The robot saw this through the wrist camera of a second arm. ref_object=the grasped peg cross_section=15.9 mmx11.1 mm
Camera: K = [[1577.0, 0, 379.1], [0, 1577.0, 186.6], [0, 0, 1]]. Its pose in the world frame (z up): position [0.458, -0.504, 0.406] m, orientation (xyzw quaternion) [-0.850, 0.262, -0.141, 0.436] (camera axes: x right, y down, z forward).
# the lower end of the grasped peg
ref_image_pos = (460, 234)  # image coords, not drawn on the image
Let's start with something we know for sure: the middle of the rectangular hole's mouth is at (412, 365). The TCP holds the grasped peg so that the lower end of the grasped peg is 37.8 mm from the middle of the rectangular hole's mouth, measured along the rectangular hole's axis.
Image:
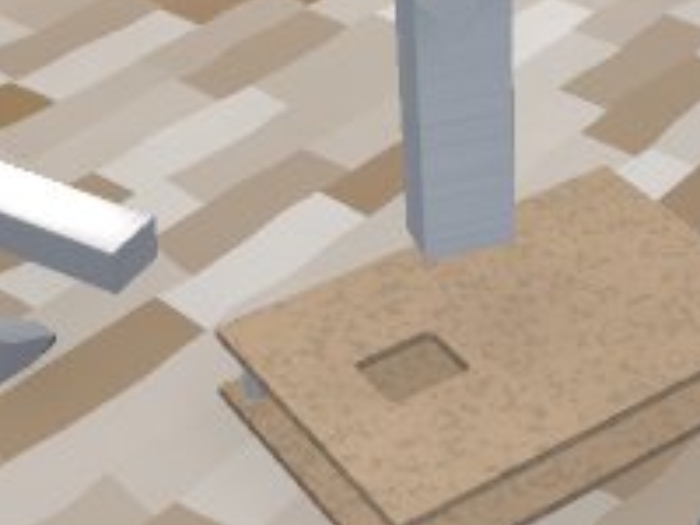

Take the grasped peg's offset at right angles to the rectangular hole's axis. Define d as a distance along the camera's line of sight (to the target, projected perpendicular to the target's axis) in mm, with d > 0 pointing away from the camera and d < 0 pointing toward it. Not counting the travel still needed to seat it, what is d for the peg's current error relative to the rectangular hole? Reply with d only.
-8.6
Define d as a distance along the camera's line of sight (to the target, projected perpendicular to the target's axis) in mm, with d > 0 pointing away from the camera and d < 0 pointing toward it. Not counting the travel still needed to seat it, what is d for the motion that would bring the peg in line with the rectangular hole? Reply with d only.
8.6
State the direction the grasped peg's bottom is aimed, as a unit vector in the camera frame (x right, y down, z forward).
[0.05, 0.85, 0.52]
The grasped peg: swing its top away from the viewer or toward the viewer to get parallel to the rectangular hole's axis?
toward
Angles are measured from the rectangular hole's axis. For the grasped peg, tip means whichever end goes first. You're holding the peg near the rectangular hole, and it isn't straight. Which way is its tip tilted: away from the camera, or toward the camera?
toward
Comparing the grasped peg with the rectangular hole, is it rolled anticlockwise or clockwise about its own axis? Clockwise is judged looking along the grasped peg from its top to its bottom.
clockwise
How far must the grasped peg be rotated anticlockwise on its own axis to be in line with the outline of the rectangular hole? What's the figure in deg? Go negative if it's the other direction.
18
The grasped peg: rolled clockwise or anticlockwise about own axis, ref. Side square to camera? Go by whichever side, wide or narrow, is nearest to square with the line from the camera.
anticlockwise
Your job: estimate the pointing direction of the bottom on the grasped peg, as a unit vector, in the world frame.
[0.01, -0.09, -1.00]
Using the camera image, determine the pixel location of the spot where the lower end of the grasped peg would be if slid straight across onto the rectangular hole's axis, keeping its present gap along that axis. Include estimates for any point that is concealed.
(417, 202)
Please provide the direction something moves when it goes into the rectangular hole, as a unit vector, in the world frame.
[0.00, 0.00, -1.00]
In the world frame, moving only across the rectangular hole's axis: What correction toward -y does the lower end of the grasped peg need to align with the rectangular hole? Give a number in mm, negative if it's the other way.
-11.5
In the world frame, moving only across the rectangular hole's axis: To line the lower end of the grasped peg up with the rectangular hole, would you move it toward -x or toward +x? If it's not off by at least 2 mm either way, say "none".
none
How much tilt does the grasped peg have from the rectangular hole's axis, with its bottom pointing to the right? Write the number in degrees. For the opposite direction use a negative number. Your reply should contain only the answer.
4
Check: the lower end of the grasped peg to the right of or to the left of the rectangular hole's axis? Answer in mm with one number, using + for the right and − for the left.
7.6
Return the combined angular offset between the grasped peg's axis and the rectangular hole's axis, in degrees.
5
